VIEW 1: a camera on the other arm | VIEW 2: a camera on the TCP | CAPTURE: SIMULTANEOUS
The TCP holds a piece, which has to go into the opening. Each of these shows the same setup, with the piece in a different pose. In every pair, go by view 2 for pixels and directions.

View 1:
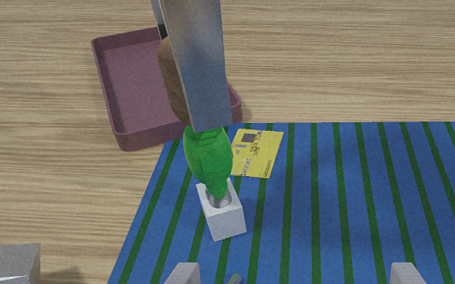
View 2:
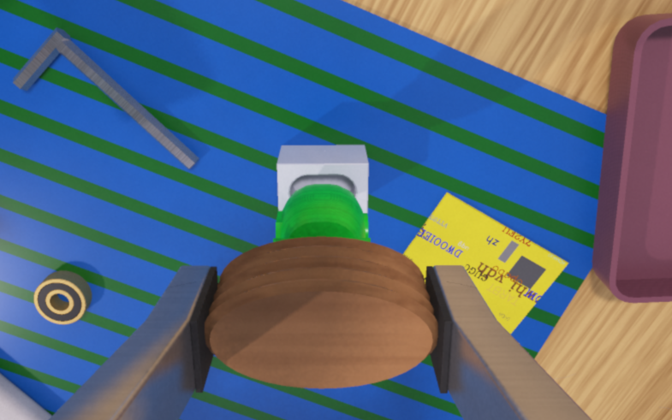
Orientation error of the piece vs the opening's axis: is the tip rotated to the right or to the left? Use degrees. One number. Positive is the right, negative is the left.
0
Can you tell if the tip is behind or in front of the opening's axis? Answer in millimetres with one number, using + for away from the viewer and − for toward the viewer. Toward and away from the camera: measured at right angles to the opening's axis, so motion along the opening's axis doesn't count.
0.0
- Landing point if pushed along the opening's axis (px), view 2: (322, 193)

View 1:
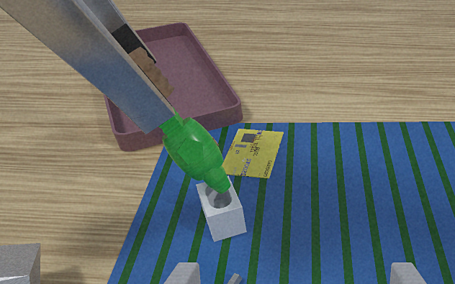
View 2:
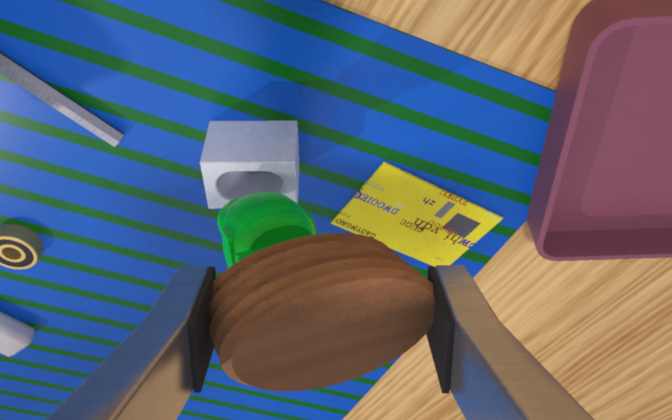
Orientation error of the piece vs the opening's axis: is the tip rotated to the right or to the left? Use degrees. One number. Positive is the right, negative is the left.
-16
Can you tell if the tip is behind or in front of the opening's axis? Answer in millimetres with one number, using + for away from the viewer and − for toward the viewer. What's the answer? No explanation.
5.0
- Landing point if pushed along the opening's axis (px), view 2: (247, 196)

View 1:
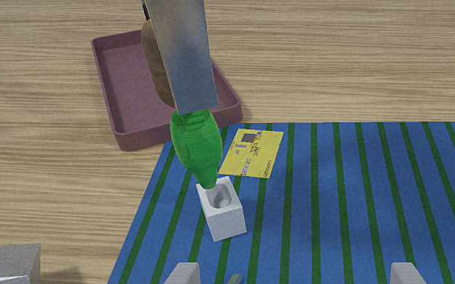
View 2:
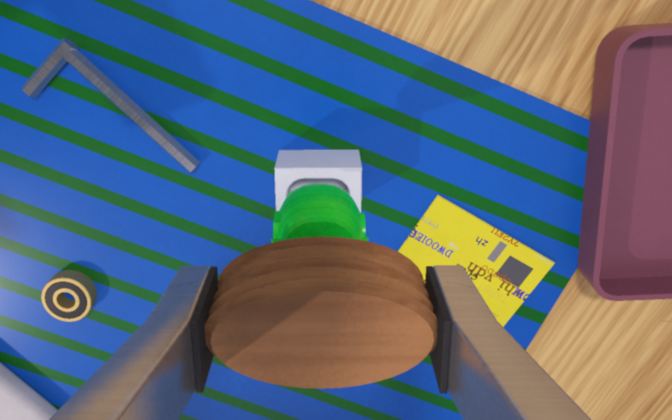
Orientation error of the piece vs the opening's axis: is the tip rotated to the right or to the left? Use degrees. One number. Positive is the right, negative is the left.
-1
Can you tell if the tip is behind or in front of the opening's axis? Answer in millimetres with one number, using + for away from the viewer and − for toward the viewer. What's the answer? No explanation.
-4.7
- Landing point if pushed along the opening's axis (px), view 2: (318, 184)

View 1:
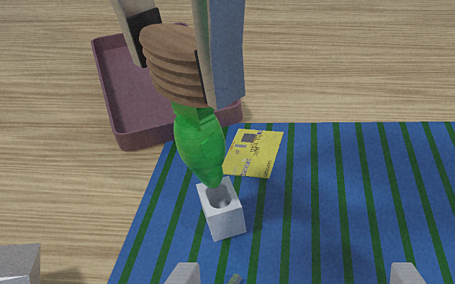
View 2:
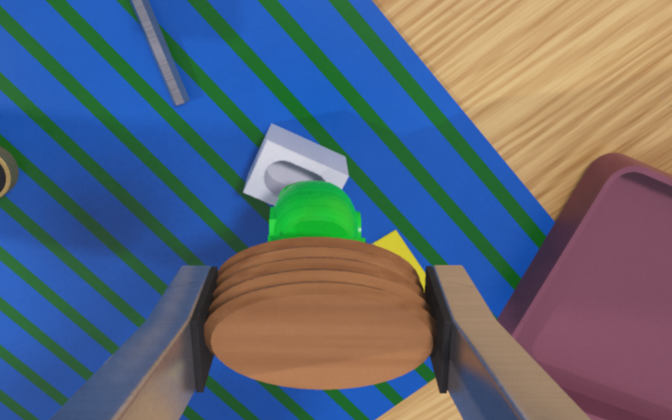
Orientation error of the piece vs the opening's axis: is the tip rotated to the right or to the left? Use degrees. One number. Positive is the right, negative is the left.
-2
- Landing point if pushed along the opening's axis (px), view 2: (311, 184)

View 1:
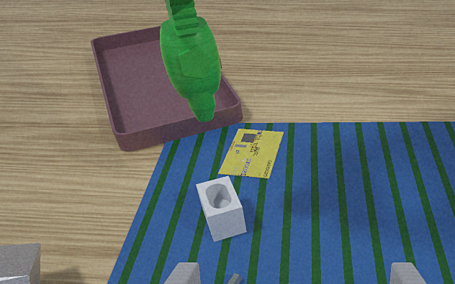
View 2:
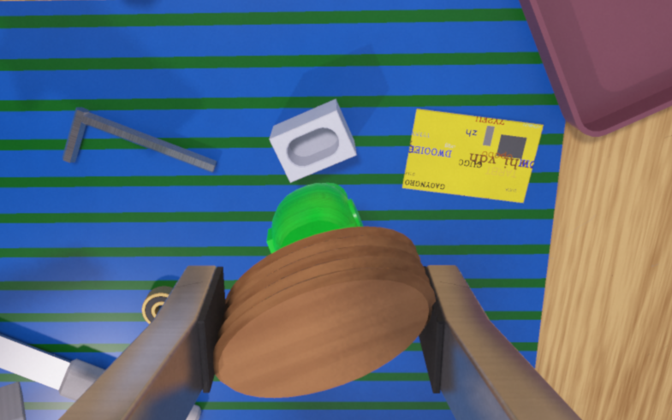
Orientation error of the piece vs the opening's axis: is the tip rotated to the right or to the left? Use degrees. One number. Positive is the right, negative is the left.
-2
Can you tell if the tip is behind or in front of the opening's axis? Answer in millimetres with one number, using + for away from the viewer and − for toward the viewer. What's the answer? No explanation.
1.6
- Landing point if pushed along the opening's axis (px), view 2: (316, 151)

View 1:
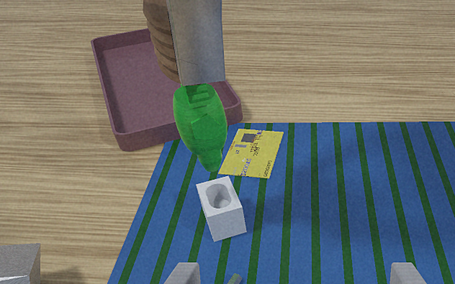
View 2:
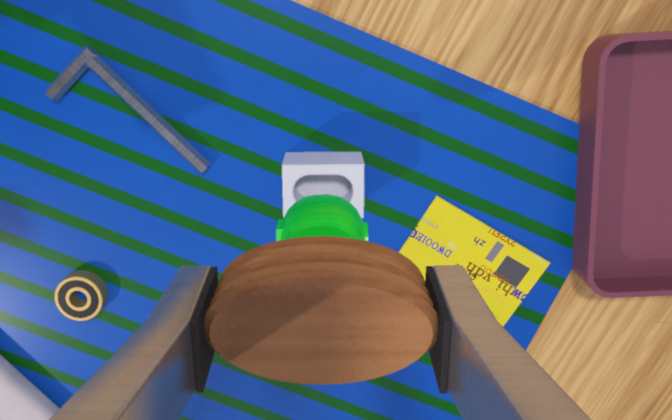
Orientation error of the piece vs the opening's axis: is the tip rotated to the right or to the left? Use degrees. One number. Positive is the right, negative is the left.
0
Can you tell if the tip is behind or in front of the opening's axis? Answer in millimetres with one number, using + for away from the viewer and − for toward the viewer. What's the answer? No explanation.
-0.1
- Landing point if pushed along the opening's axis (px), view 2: (323, 191)
